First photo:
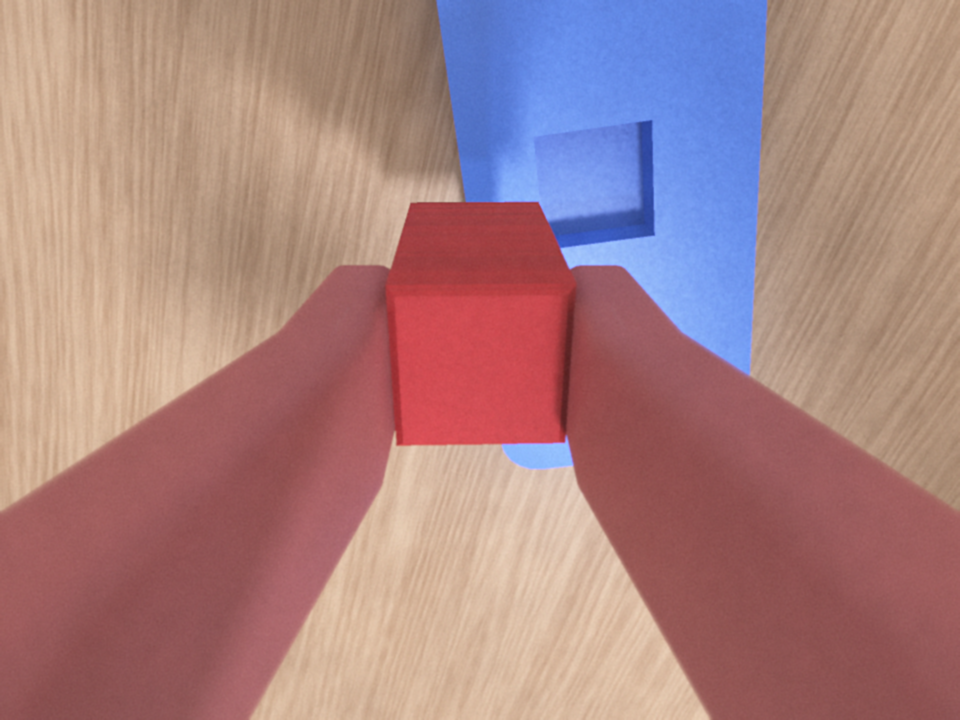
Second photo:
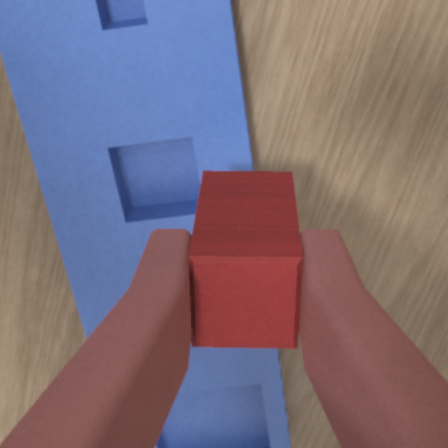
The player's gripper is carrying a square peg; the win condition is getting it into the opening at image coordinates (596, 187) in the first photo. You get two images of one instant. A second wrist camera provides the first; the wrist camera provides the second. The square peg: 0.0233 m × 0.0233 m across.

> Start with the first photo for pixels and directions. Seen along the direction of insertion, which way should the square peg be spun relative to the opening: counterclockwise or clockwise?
It should be spun counterclockwise.

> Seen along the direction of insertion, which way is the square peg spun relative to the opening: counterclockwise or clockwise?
It's spun clockwise.

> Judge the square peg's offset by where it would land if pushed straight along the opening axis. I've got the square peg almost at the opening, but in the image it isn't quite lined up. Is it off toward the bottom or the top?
bottom

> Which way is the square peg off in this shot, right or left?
It's off to the left.
